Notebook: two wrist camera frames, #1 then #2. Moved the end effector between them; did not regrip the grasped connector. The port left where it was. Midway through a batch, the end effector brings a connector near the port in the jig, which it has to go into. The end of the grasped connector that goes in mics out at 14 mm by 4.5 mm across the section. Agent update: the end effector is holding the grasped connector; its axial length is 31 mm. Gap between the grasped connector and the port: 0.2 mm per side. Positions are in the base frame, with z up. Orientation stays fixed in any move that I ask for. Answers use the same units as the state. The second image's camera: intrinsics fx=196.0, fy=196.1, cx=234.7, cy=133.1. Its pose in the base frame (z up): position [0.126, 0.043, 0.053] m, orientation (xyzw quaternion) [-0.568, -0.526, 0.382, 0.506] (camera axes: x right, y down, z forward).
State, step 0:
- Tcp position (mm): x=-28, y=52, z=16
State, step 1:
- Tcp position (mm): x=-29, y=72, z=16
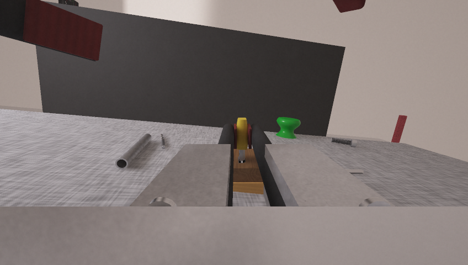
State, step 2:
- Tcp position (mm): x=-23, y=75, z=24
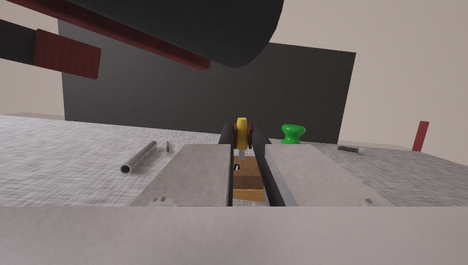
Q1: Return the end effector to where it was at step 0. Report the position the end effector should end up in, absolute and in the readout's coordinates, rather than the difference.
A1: x=-28, y=52, z=16
